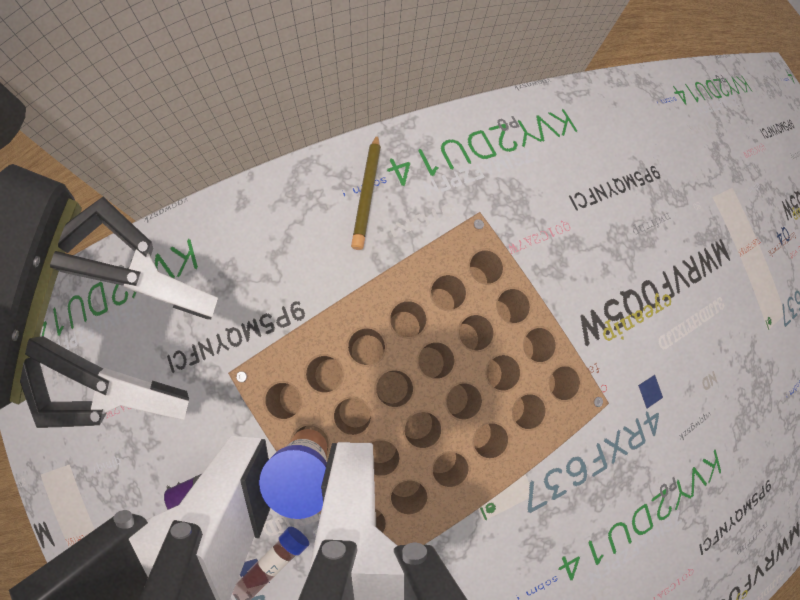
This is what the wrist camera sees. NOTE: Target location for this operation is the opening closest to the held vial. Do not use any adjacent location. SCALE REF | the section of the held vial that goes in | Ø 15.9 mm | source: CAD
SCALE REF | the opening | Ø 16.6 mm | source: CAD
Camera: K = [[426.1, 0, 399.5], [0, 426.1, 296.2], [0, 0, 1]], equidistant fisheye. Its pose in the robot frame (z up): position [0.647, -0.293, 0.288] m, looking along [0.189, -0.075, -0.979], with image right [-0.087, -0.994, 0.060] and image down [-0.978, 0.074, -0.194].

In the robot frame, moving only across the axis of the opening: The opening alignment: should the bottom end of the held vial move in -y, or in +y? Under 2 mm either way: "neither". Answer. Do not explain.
neither
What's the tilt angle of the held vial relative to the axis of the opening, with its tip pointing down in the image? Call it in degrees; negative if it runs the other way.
1
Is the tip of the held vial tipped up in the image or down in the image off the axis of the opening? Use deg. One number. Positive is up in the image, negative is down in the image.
-1
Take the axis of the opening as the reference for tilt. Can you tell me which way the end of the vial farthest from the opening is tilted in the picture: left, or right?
Right
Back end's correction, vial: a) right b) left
b
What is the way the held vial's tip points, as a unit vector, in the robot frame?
[0.00, 0.10, -0.99]
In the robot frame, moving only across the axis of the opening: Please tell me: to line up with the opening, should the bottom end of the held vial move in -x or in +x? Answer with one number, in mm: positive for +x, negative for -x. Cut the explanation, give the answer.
0.0
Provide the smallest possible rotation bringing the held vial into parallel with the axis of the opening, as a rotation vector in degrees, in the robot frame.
[-6, 0, 0]
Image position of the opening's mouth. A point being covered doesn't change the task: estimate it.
(310, 443)
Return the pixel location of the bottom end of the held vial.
(308, 447)
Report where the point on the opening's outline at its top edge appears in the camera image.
(310, 425)
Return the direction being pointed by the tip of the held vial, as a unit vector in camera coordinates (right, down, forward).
[-0.16, 0.20, 0.97]
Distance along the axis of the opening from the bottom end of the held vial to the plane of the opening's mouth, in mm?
Hard to tell when looking along the axis: about 6 to 27 mm. A side view would settle it.
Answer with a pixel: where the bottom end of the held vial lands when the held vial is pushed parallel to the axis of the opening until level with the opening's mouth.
(312, 443)
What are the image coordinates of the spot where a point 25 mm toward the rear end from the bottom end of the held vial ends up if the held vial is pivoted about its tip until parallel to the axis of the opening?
(298, 457)
